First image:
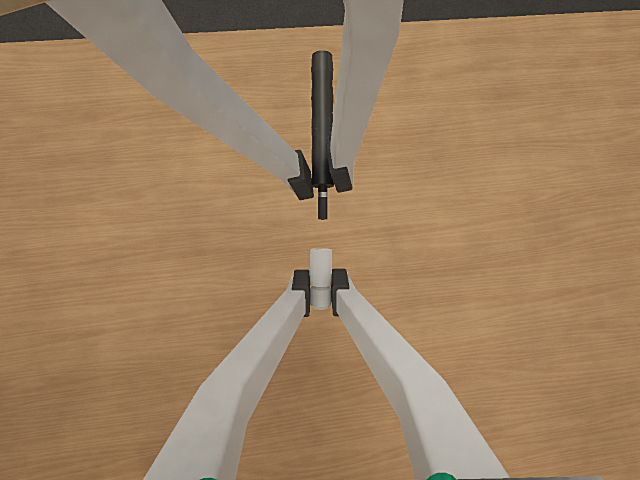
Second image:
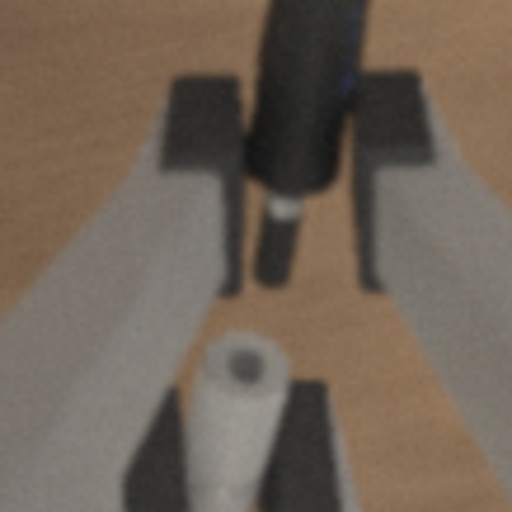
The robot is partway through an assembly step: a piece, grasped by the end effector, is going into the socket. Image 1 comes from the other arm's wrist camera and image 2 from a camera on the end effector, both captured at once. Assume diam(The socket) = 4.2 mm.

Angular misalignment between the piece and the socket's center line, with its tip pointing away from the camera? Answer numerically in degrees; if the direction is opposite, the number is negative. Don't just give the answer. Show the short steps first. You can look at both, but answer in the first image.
If it were straight, the piece would be seen about 89° from end-on
It's seen about 97° from end-on
Its back end leans 97 - 89 = 8° away from the camera, so its tip points toward the camera
So: -8
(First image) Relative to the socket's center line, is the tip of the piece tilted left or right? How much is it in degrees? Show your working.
Tip at (322, 219)
50 mm back along its center line: (322, 98)
If it were straight, that would be at (324, 92)
The difference has a component of 2.4 px left
At about 2.48 px/mm, that's 2.4 / 2.48 = 1.0 mm
Its back end leans asin(1.0 / 50) = 1° that way, so its tip points right
So: 1 degree right
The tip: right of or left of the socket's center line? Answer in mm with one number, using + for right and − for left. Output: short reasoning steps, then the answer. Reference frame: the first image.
Tip at (322, 219), socket at (321, 249)
Gap along the axis ≈ 12.0 mm
Pushed straight in, it lands at (322, 248)
Its miss has a component of 1.2 px right
Scale that way ≈ 2.48 px/mm
Offset = 1.2 / 2.48 = 0.5 mm
So: 0.5
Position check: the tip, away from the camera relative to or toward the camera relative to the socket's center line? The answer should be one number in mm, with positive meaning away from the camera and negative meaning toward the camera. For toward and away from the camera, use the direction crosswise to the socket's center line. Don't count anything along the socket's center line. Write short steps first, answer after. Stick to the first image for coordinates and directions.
The first image: tip at (322, 219), socket at (321, 249)
The second image: tip at (270, 276), socket at (246, 365)
Let g be the gap along the axis, d the offset away from the first image's camera, and s the offset to the right in the first image
s ≈ 0.5 mm
In the first image it looks 12.1 mm out along the axis: 1.0 g + 0.09 d = 12.1
In the second image it looks 8.4 mm out along the axis: 0.61 g + 0.74 d + 0.27 s = 8.4
Solving: g = 12.0 mm, d = 1.3 mm
So: 1.3
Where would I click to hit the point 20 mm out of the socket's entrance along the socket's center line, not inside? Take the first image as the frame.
(322, 199)
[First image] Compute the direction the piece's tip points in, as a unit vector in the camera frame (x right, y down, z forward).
[0.00, 1.00, -0.07]
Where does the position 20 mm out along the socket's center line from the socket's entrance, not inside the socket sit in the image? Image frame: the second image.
(282, 229)
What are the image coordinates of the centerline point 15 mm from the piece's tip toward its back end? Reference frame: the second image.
(293, 150)
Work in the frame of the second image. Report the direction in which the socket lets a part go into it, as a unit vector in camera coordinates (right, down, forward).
[-0.18, 0.75, 0.64]
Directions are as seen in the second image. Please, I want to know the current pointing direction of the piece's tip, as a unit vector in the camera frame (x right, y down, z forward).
[-0.14, 0.83, 0.54]
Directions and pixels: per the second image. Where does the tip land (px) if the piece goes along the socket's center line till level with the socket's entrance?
(249, 355)
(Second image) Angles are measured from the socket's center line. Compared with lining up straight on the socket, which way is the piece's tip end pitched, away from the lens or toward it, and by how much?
Toward the lens, 7°
